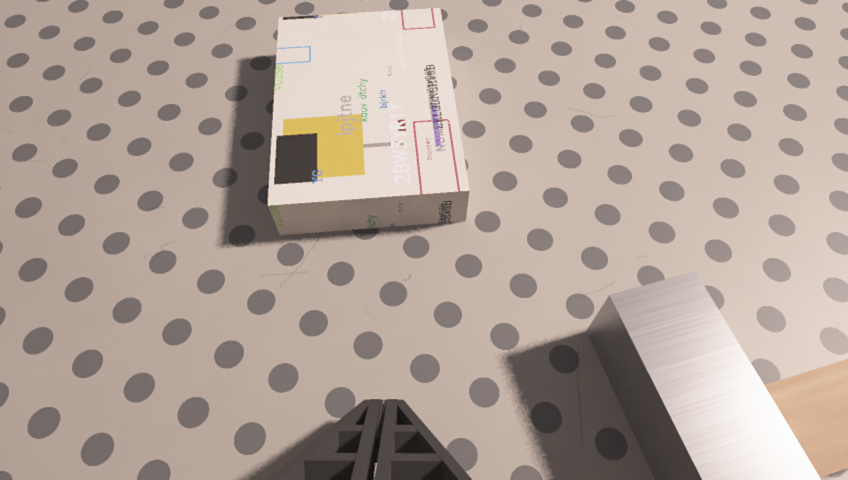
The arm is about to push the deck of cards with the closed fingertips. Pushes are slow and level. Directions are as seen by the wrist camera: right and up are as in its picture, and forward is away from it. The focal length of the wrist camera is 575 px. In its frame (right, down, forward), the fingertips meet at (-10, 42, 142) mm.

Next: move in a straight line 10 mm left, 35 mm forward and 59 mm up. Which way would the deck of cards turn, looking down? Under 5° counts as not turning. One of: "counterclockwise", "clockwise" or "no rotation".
no rotation

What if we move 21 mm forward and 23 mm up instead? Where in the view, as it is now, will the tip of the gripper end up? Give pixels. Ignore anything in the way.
(389, 307)
